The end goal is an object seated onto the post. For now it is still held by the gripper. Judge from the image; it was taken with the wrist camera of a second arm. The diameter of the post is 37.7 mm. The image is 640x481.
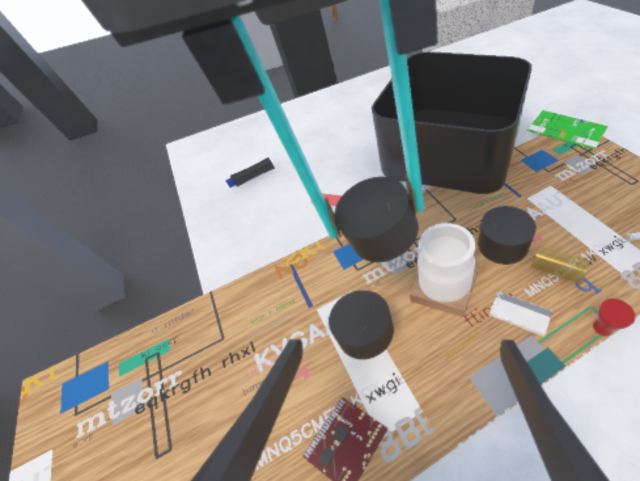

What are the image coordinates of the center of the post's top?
(446, 243)
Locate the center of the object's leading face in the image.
(384, 232)
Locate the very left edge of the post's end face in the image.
(420, 245)
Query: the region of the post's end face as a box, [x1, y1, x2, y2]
[420, 223, 473, 264]
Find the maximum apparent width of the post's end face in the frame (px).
54
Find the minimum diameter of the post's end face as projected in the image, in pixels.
41
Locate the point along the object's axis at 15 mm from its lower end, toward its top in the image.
(376, 217)
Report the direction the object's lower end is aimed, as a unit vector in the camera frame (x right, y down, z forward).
[0.25, 0.49, 0.83]
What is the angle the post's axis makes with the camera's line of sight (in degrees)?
40
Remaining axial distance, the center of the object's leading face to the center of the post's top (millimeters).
21.8 mm
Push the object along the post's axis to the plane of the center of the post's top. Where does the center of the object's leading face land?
(388, 254)
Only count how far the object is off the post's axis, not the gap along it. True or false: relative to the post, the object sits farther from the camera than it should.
False
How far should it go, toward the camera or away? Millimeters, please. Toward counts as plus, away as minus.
-5.8 mm
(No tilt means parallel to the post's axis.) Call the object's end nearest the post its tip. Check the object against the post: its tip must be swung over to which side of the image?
Left
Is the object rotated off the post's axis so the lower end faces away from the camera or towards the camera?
away
